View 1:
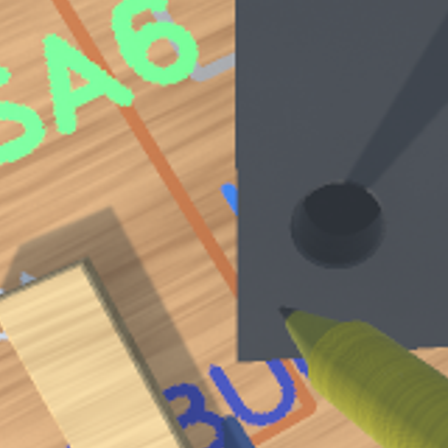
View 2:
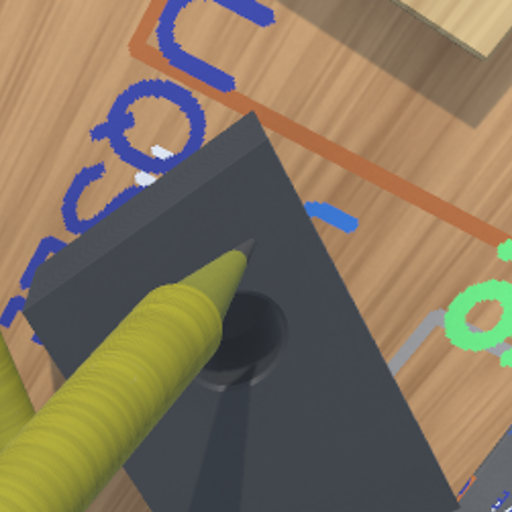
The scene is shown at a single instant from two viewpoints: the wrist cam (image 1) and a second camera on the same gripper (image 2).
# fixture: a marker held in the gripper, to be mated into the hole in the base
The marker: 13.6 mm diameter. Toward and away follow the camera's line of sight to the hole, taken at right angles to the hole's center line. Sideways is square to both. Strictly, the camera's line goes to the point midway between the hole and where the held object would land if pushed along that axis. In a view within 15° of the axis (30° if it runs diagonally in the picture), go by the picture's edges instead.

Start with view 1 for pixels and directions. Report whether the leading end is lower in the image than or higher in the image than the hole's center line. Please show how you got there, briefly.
Leading end at [281, 310], hole at [339, 224]
Gap along the axis ≈ 5.6 mm
Pushed straight in, it lands at [284, 302]
Its miss has a component of 73.1 px down in the image
Scale that way ≈ 5.05 px/mm
Offset = 73.1 / 5.05 = 14.5 mm
So: lower
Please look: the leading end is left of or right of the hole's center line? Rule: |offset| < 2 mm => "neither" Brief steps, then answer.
Leading end at [281, 310], hole at [339, 224]
Gap along the axis ≈ 5.6 mm
Pushed straight in, it lands at [284, 302]
Its miss has a component of 57.2 px left
Scale that way ≈ 5.54 px/mm
Offset = 57.2 / 5.54 = 10.3 mm
So: left
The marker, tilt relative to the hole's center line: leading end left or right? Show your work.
Leading end at [281, 310]
50 mm back along its center line: [401, 401]
If it were straight, that would be at [253, 403]
The difference has a component of 146.2 px right
At about 7.03 px/mm, that's 146.2 / 7.03 = 20.8 mm
Its tail end leans asin(20.8 / 50) = 25° that way, so its leading end points left
So: left
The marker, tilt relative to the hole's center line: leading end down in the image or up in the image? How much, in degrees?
up, 4°
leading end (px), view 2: [251, 243]
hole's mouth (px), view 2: [233, 342]
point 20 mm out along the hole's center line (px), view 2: [240, 381]
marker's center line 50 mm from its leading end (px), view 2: [117, 396]
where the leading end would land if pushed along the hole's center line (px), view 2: [249, 234]
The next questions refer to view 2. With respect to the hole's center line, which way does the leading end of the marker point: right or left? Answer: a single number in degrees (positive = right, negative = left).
25
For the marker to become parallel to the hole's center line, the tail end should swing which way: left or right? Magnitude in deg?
right, 25°
